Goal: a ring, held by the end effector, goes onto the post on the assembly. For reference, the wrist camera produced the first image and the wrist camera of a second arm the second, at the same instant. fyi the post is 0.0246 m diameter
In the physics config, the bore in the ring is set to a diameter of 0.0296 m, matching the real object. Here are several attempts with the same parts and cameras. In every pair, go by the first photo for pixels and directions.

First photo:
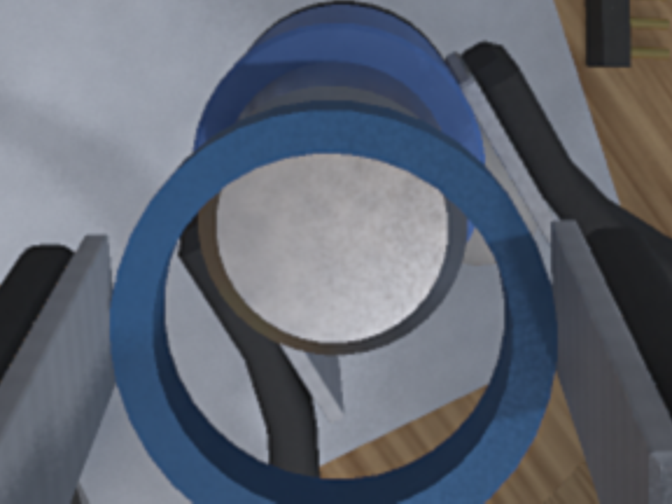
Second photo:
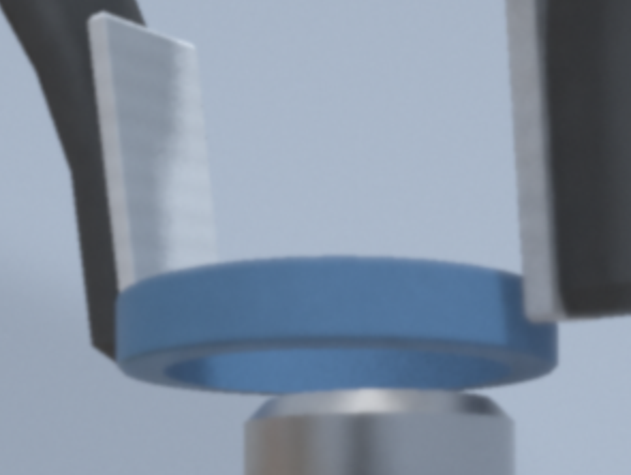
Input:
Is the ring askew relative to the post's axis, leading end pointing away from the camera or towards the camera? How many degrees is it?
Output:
0°

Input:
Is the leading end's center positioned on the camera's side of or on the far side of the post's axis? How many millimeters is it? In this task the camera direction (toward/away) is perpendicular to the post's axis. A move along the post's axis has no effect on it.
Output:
6.7 mm to the far side
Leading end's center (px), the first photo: [332, 309]
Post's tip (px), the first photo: [331, 227]

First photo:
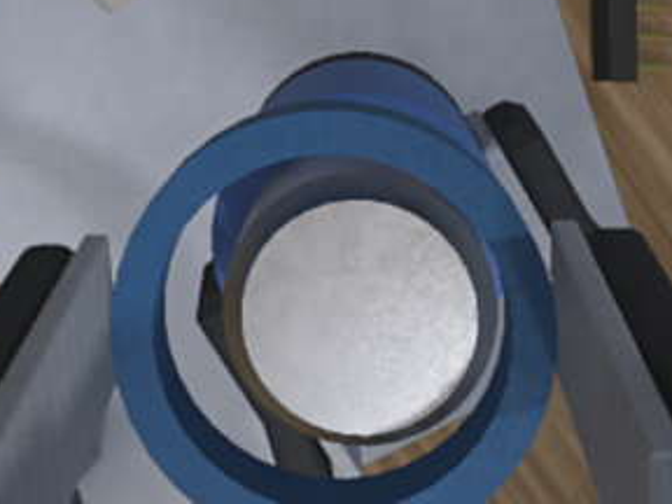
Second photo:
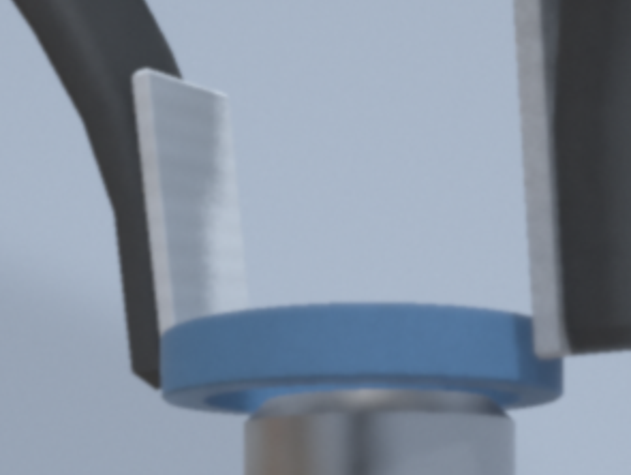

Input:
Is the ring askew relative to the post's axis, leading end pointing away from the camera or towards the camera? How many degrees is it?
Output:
0°

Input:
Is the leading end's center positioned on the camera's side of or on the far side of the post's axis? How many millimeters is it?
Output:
0.6 mm to the camera's side
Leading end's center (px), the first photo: [332, 309]
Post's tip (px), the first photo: [358, 317]

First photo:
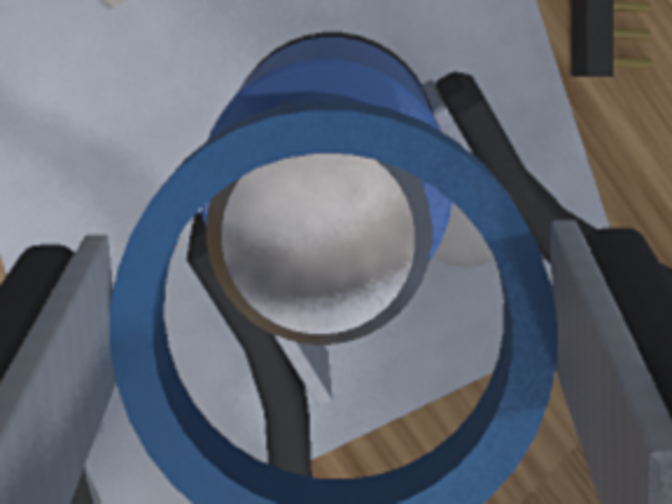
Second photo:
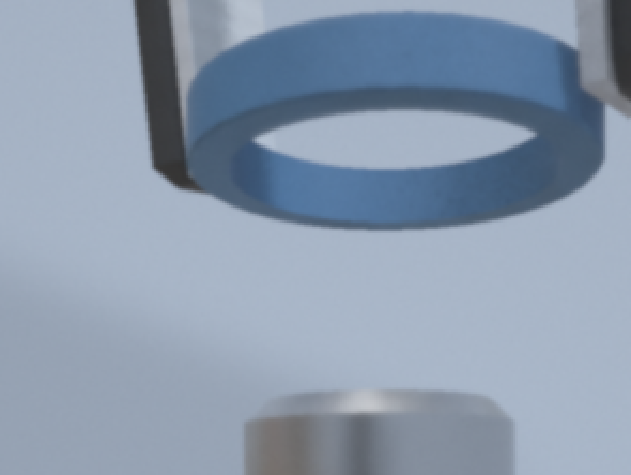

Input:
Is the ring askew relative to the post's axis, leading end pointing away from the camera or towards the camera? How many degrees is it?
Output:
0°

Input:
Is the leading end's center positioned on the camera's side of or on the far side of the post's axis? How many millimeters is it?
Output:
0.3 mm to the far side
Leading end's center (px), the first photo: [332, 309]
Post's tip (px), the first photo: [317, 237]

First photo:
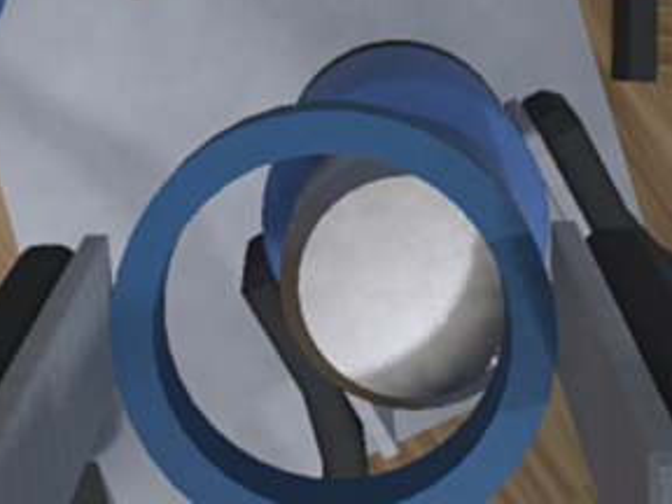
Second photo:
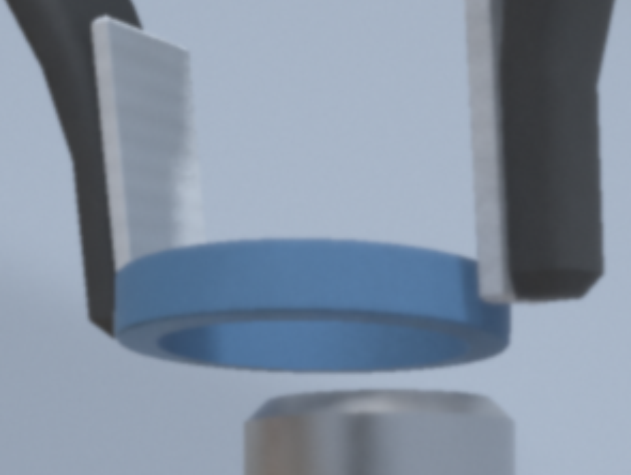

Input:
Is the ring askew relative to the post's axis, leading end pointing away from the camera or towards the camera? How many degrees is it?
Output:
1° away

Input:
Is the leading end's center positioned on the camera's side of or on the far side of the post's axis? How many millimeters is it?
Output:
0.3 mm to the far side
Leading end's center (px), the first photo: [332, 309]
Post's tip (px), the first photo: [410, 287]

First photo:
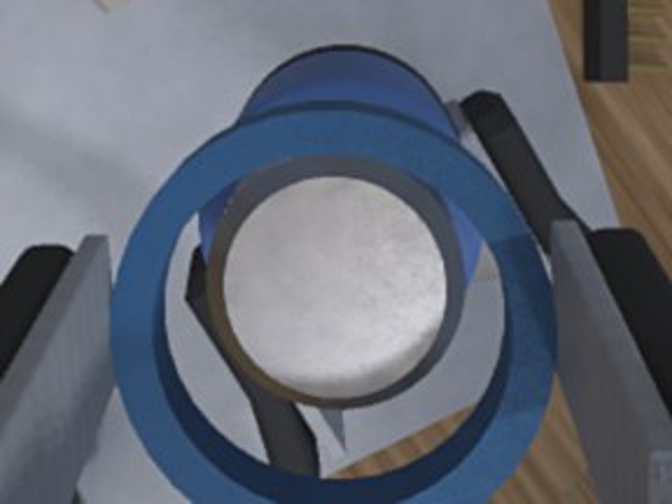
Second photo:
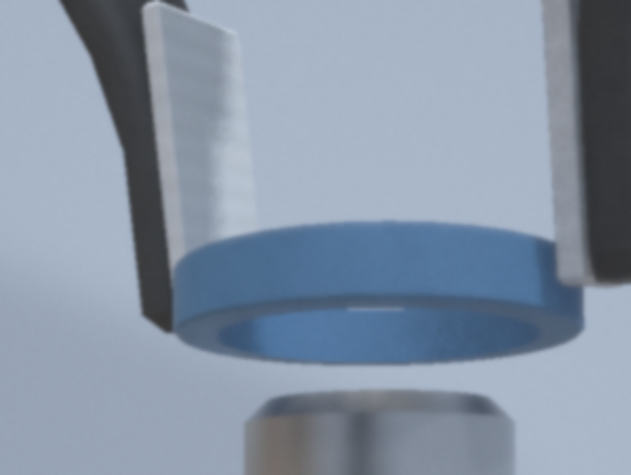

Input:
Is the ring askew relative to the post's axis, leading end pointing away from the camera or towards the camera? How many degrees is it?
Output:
0°

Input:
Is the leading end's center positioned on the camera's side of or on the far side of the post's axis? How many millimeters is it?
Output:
0.0 mm
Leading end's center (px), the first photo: [332, 309]
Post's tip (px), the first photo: [334, 287]

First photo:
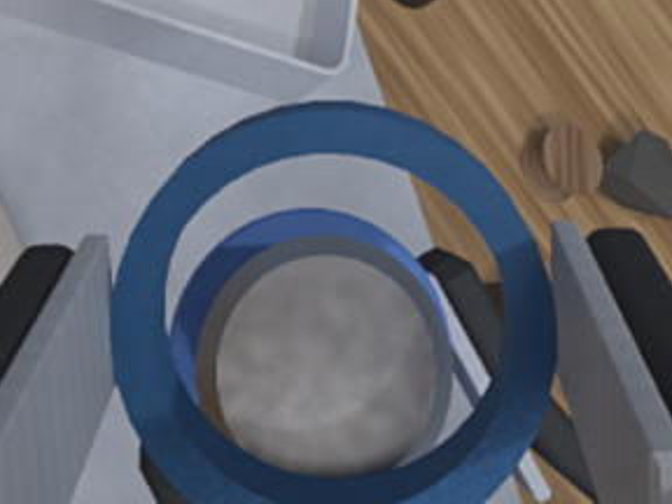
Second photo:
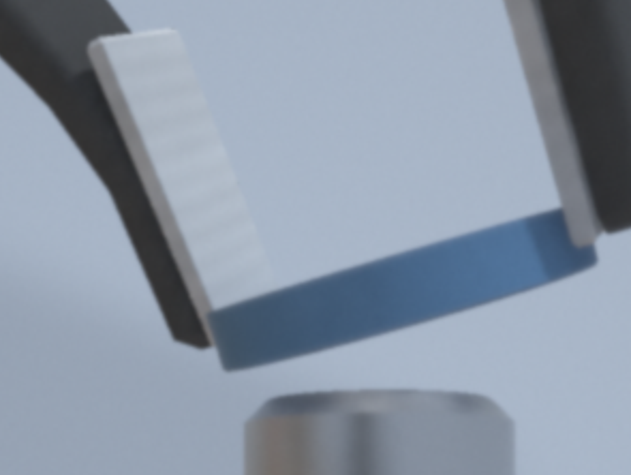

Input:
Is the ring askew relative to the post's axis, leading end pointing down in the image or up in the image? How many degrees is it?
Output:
18° up

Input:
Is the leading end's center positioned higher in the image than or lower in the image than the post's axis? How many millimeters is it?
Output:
5.5 mm higher
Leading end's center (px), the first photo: [332, 309]
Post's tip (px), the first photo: [326, 370]
